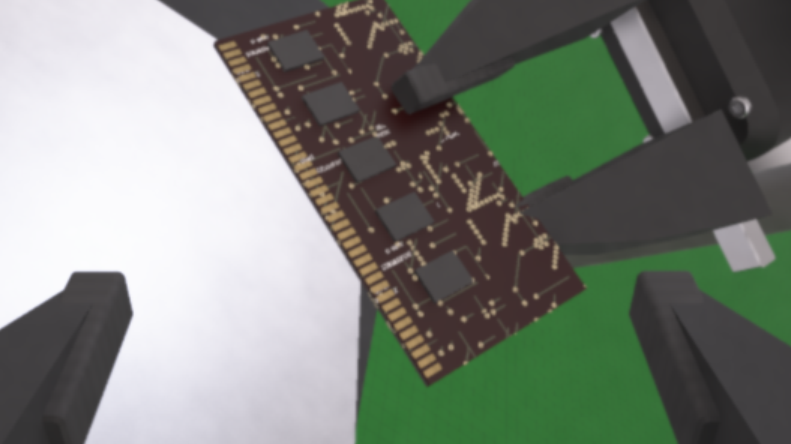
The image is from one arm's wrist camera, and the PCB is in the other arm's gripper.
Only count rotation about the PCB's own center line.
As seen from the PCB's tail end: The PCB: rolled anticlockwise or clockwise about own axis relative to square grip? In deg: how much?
clockwise, 14°
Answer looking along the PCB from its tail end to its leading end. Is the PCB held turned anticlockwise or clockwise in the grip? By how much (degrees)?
clockwise, 14°
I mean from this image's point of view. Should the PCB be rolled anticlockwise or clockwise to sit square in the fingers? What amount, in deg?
clockwise, 14°
